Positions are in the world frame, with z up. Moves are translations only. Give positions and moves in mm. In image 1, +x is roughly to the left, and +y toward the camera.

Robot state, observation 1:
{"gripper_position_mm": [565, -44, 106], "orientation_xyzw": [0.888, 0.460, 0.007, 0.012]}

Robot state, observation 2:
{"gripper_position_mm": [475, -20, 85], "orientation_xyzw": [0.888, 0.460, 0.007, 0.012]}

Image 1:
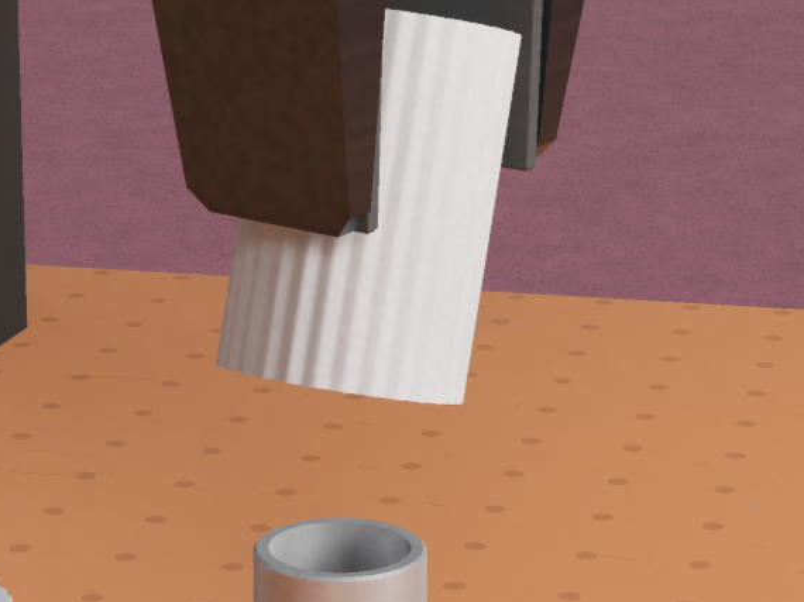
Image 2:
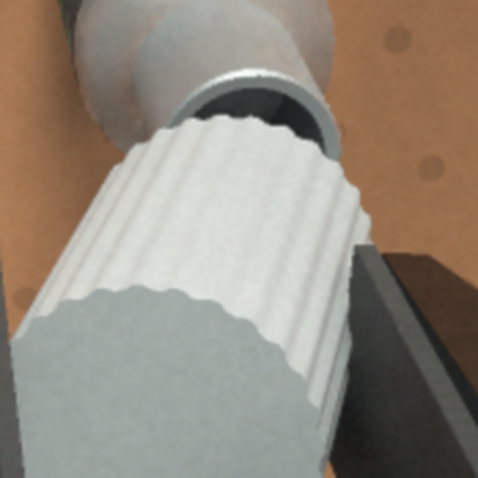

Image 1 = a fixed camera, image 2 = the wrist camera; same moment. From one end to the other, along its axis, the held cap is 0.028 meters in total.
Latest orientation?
[0.888, 0.460, 0.007, 0.012]
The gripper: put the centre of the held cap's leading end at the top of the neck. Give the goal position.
[475, -16, 73]
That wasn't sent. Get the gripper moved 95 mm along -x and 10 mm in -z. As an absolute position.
[380, -20, 75]
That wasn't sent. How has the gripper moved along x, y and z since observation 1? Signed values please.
[-90, 24, -21]
